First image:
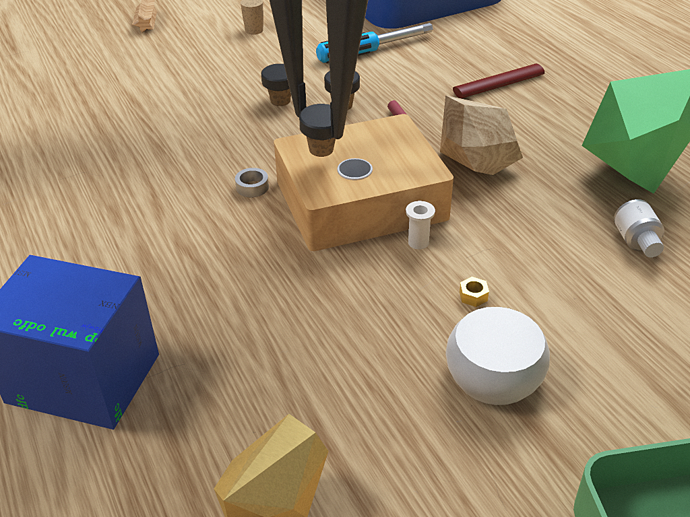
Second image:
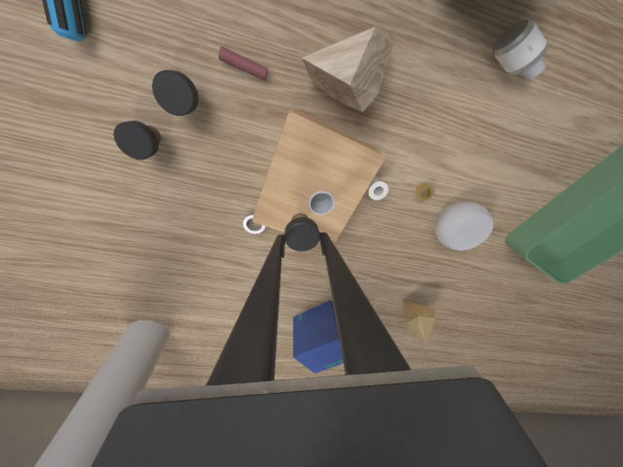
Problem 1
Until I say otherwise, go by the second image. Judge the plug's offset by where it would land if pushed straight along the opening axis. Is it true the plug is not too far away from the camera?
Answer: No
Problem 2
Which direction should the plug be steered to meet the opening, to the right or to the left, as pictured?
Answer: It should be steered to the right.
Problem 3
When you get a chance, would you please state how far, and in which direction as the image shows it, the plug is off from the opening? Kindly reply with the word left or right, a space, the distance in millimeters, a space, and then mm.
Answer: left 21.7 mm
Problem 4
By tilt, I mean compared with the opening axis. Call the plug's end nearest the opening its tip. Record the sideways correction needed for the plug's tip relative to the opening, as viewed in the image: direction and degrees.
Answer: Right, 3°
